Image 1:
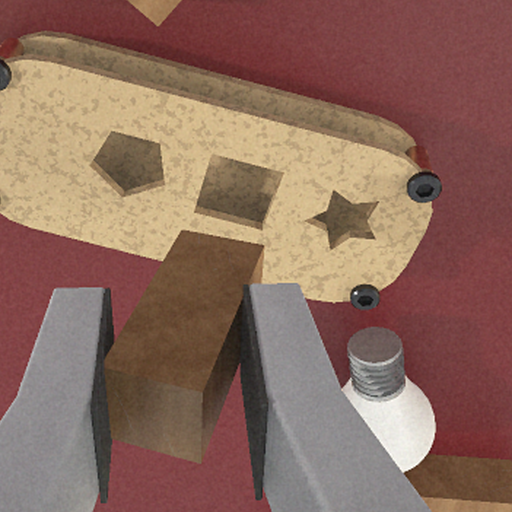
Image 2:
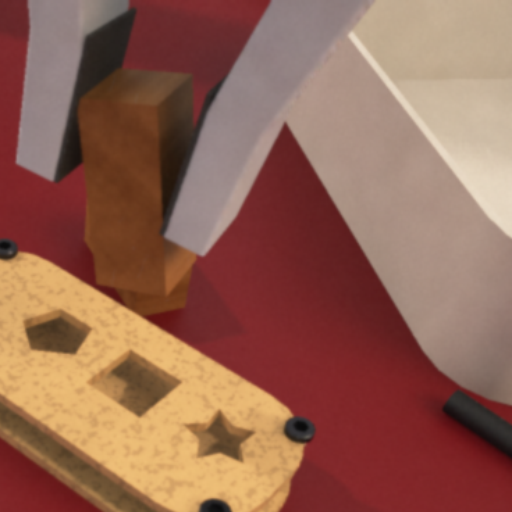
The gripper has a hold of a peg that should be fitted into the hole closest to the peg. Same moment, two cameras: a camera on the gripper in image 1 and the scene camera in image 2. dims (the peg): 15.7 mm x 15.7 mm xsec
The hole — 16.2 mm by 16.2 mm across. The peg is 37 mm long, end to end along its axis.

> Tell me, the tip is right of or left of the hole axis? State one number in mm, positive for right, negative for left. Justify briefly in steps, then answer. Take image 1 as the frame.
Tip at (221, 271), hole at (237, 193)
Gap along the axis ≈ 29.5 mm
Pushed straight in, it lands at (231, 184)
Its miss has a component of 7.0 px left
Scale that way ≈ 4.55 px/mm
Offset = 7.0 / 4.55 = 1.5 mm
Final answer: -1.5
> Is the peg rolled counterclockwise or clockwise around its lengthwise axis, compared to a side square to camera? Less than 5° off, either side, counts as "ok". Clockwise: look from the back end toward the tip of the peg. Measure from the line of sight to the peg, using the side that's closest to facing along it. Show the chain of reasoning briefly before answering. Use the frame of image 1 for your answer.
Across its tip, its midline runs from (181, 263) to (262, 279)
Square to the camera, that would run from (183, 253) to (259, 289)
So it's rolled about 18° counterclockwise
Final answer: counterclockwise
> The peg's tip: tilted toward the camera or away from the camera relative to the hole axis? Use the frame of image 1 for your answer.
away
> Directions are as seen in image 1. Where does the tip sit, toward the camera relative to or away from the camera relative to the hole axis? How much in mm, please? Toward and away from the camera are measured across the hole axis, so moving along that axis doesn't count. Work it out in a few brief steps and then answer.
Image 1: tip at (221, 271), hole at (237, 193)
Image 2: tip at (147, 271), hole at (134, 382)
Let g be the gap along the axis, d the offset away from image 1's camera, and s the offset to the right in image 1
s ≈ -1.5 mm
In image 1 it looks 14.9 mm out along the axis: 0.56 g + 0.83 d + 0.01 s = 14.9
In image 2 it looks 23.1 mm out along the axis: 0.72 g - 0.63 d - 0.27 s = 23.1
Solving: g = 29.7 mm, d = -2.1 mm
Final answer: toward, 2.1 mm
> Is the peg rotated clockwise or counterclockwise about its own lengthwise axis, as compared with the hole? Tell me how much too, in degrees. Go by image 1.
counterclockwise, 14°
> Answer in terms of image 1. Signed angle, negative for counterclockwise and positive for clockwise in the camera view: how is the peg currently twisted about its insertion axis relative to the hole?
-14°
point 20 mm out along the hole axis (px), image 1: (231, 249)
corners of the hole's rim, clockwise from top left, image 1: (211, 153), (284, 172), (262, 230), (193, 212)
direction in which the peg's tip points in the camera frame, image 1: [0.33, -0.56, 0.76]
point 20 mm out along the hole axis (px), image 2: (143, 315)
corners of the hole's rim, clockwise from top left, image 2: (85, 382), (129, 348), (182, 382), (139, 417)
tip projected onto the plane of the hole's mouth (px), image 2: (133, 374)
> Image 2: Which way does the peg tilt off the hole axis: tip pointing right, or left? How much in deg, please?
right, 10°
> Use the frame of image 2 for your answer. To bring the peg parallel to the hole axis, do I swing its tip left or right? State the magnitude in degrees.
left, 10°
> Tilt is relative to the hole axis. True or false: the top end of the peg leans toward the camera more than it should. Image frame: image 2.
False
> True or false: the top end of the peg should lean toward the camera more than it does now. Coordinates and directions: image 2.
True
